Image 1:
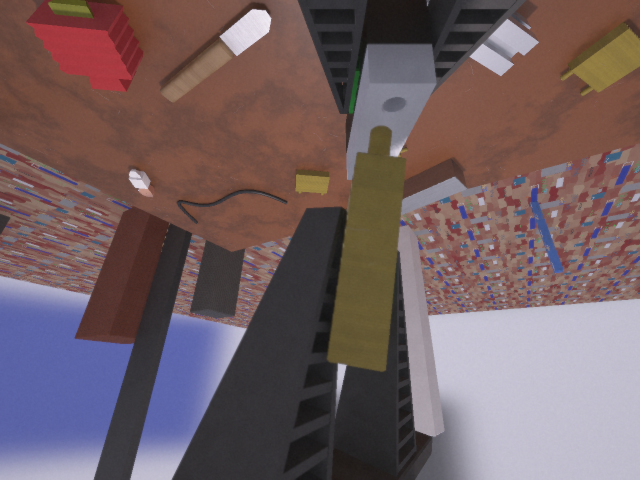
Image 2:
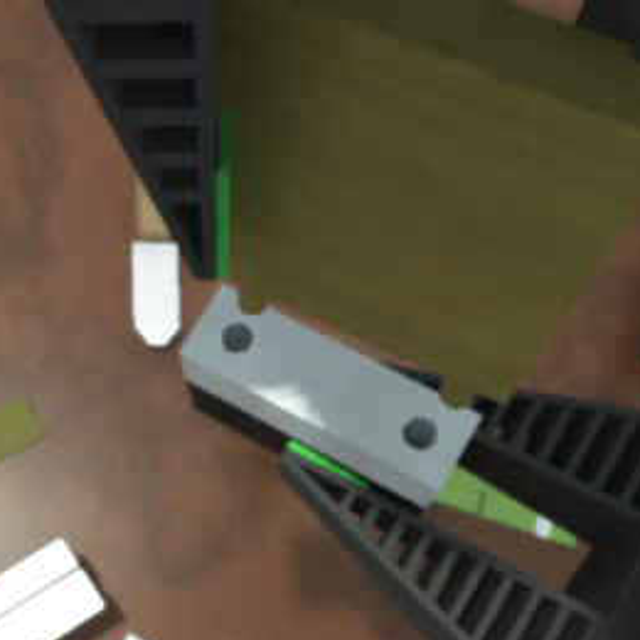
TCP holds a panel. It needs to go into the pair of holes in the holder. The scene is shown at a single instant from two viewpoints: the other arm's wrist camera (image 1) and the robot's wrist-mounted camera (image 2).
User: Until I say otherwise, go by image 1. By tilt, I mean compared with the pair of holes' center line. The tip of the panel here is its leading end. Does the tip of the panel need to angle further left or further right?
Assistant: Further left
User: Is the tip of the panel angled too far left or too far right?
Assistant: Too far right
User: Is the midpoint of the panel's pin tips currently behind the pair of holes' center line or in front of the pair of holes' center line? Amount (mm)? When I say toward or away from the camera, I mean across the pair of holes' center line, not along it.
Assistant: In front, 2.4 mm
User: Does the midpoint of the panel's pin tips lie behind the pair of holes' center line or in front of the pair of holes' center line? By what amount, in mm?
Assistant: In front, 2.4 mm
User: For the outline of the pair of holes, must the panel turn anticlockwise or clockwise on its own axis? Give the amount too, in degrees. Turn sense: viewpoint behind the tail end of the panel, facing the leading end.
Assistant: Clockwise, 2 degrees
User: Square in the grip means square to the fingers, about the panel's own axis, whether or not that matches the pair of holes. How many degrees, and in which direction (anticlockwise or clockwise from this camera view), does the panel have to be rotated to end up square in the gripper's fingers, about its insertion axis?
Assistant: 30°, anticlockwise
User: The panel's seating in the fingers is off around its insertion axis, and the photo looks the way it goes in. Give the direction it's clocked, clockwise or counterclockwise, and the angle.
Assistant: clockwise, 30°
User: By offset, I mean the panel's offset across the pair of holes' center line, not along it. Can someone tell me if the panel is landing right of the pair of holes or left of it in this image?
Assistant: It's landing left of it.
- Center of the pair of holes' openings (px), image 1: (379, 145)
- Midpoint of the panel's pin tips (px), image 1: (371, 165)
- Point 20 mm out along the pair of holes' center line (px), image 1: (383, 210)
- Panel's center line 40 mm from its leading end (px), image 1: (352, 312)
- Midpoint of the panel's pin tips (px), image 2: (350, 350)
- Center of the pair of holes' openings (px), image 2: (326, 383)
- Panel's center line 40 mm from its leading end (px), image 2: (421, 103)
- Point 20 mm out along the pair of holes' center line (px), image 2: (337, 318)
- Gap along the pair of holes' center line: 7.5 mm
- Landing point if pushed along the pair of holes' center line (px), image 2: (345, 372)
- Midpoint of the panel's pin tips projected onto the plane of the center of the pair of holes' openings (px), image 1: (369, 141)
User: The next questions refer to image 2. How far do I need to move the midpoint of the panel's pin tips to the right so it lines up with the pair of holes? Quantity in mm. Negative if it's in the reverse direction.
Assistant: -2.7
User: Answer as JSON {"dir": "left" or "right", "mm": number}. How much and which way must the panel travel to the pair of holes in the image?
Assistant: {"dir": "left", "mm": 2.7}
